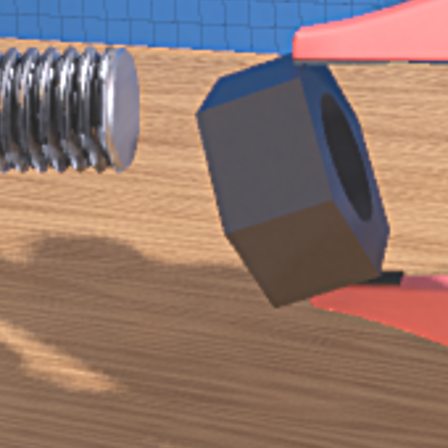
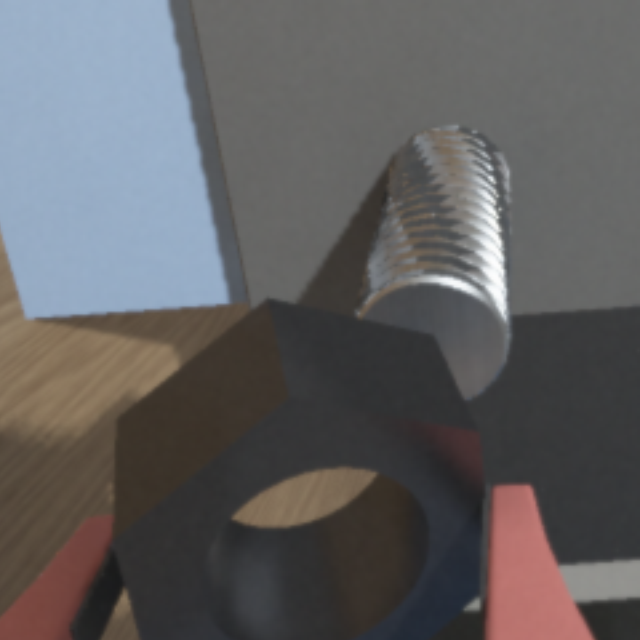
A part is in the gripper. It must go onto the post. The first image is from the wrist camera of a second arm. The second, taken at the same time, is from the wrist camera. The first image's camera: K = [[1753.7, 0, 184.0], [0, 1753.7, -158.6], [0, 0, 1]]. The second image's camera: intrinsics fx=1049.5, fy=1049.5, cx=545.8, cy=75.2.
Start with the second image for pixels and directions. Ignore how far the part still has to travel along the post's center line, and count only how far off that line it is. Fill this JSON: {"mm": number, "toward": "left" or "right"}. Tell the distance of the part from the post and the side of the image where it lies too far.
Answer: {"mm": 15.3, "toward": "left"}
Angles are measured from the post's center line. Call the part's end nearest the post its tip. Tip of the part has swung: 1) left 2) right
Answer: 1
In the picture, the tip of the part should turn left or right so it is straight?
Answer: right
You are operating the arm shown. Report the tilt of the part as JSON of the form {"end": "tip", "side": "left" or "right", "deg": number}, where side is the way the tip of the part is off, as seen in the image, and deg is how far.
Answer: {"end": "tip", "side": "left", "deg": 17}
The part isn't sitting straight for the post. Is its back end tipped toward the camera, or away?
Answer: Toward
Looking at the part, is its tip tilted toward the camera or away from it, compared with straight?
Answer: away
